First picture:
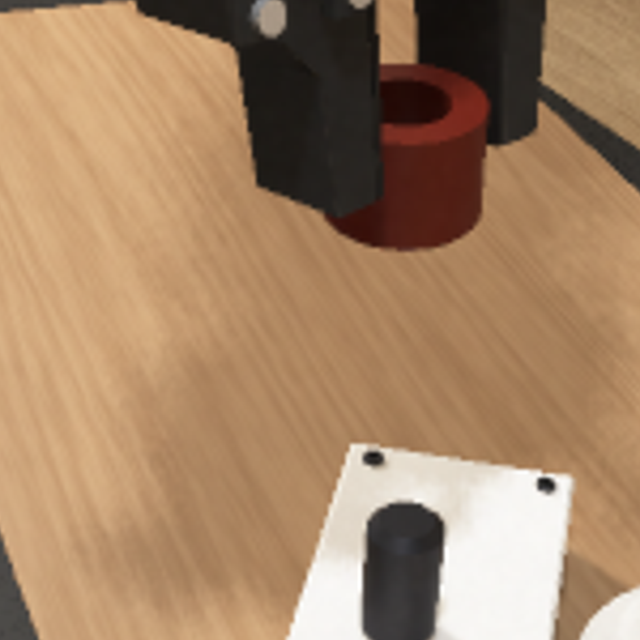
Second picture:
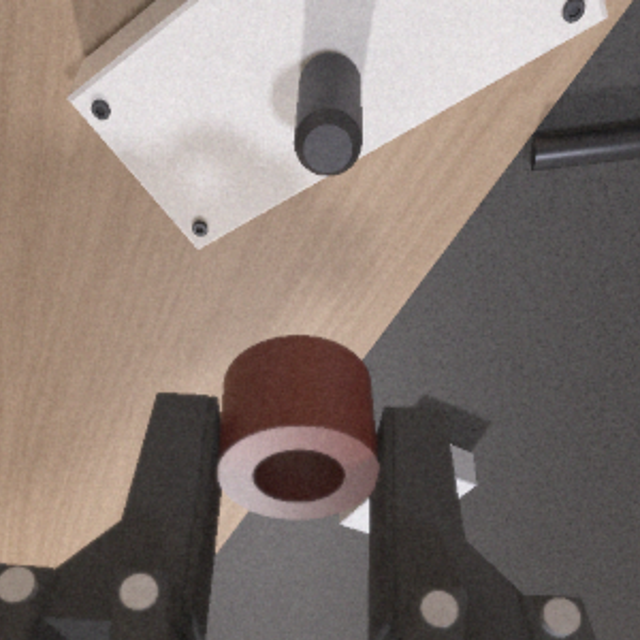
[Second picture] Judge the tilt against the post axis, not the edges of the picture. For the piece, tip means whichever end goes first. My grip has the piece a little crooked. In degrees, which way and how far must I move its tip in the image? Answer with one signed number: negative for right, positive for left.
-3°

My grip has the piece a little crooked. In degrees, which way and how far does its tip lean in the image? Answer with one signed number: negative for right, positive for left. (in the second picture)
3°

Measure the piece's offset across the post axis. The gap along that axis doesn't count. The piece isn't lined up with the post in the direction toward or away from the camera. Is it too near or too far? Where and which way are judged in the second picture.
Too far

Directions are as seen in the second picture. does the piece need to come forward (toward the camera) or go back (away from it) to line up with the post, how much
forward, 9.4 mm

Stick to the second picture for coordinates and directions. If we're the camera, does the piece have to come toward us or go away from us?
toward us

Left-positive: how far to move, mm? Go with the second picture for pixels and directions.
-3.3 mm

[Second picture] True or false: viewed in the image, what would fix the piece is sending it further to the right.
True
